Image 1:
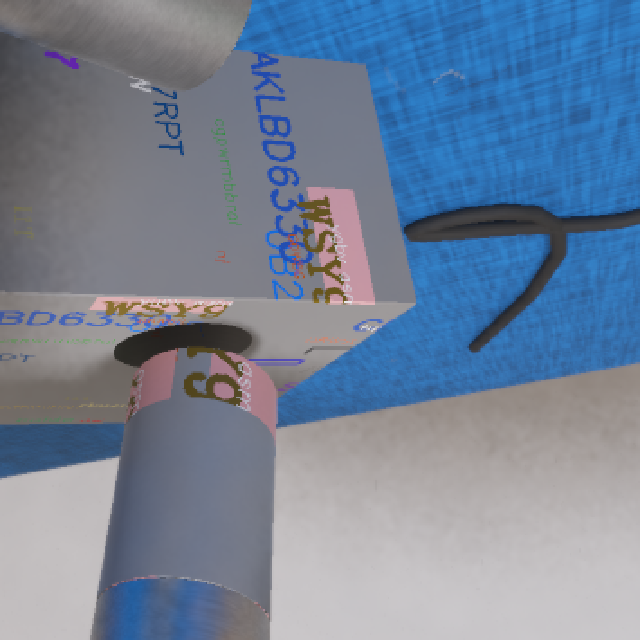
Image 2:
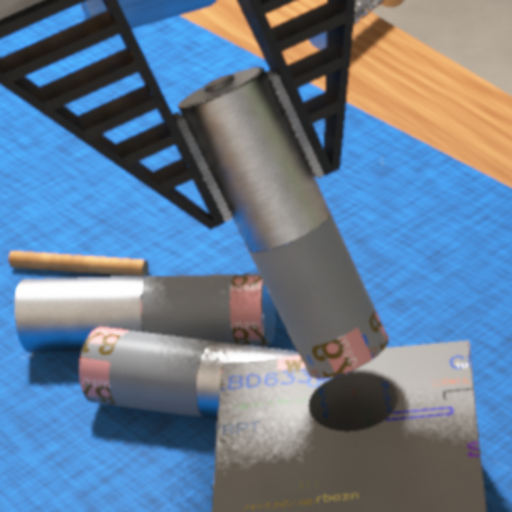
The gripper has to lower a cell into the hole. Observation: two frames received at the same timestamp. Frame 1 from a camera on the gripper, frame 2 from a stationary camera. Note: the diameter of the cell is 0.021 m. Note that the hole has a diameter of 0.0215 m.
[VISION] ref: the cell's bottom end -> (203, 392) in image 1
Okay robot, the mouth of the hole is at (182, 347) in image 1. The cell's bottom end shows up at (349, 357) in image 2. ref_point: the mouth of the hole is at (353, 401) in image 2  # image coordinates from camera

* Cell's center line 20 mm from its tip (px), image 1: (192, 514)
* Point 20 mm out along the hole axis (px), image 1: (196, 476)
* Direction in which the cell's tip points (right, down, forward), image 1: [0.14, -0.72, 0.68]
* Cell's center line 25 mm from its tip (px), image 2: (305, 265)
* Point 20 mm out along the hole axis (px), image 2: (343, 336)
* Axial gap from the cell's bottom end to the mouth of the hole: 8.9 mm
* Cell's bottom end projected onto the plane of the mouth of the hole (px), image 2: (353, 385)
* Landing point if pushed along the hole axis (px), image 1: (196, 334)
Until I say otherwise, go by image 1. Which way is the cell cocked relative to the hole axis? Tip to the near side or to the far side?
Far side
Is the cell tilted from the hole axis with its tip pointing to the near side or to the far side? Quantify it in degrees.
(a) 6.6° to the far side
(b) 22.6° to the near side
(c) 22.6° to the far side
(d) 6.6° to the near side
c
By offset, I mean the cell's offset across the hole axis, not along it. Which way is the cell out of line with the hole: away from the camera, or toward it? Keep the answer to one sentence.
It is out of line toward the camera.
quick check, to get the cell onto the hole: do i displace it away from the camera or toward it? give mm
away from the camera, 5.5 mm
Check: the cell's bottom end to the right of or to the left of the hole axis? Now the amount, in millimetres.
2.4 mm right
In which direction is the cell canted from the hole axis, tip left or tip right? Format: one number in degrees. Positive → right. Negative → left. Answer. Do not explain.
9.9
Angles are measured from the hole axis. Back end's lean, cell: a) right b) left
b
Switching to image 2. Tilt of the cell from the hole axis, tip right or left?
Right
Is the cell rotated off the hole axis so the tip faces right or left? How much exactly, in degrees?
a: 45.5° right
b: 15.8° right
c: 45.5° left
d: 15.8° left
b
